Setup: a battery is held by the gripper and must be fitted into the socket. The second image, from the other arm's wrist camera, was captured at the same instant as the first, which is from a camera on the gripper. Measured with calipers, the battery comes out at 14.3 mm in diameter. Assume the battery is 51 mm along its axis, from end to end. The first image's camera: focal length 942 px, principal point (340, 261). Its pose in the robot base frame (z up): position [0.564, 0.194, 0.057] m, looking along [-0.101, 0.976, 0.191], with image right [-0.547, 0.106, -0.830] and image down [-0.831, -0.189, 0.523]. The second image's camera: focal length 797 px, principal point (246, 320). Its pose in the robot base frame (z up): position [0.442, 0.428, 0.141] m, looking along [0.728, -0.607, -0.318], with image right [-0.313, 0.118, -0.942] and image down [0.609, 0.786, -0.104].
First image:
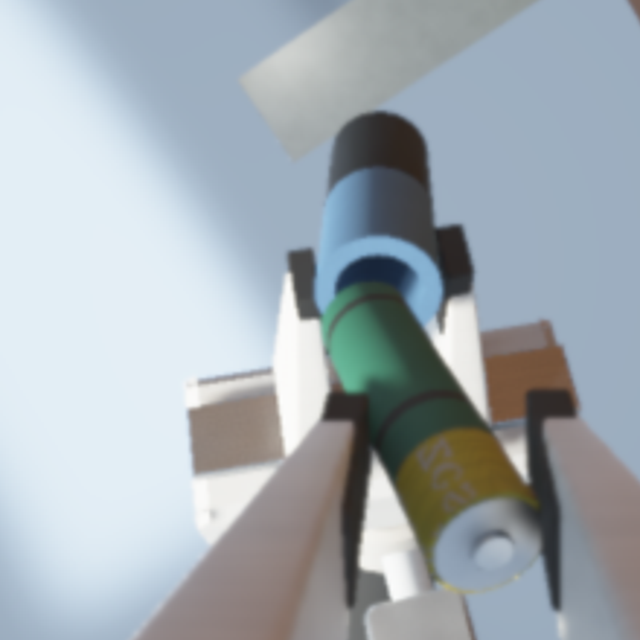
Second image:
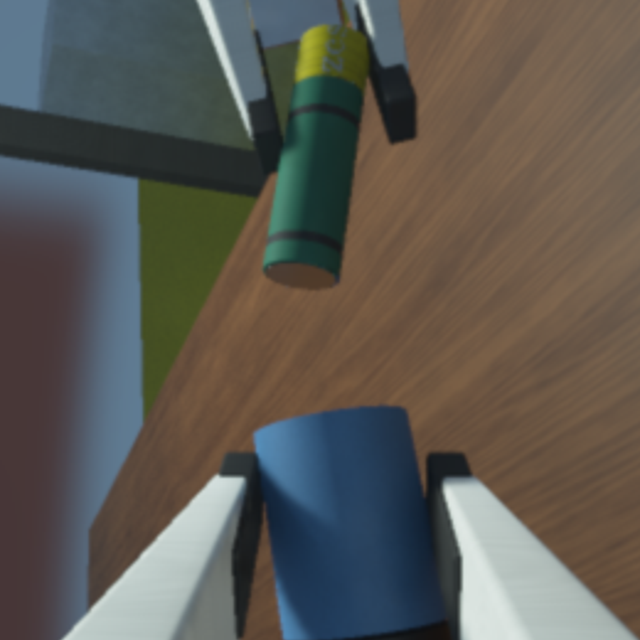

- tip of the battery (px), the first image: (364, 321)
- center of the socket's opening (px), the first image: (378, 292)
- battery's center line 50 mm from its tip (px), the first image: (490, 545)
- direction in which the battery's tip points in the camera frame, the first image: [-0.25, -0.43, 0.87]
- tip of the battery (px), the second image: (300, 277)
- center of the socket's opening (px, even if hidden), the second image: (330, 423)
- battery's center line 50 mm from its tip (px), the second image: (335, 46)
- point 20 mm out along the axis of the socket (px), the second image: (309, 302)
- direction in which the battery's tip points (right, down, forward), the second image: [-0.16, 0.94, -0.29]
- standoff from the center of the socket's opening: 29.5 mm
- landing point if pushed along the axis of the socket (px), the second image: (328, 436)
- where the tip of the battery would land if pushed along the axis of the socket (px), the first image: (367, 229)

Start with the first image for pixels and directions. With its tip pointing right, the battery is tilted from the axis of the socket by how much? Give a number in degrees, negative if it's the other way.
-17

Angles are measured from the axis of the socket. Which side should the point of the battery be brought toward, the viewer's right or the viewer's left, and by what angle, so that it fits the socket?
The viewer's right, 17°

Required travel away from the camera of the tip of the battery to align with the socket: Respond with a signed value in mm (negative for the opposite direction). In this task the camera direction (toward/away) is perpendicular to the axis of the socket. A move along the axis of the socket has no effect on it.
13.4

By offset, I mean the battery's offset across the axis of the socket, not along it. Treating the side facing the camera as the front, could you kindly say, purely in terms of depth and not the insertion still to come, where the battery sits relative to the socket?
In front of it

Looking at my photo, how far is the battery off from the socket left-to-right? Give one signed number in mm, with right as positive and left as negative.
-2.2 mm

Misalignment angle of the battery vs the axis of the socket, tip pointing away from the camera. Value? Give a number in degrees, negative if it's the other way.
4

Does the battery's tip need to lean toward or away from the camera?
It needs to lean toward the camera.
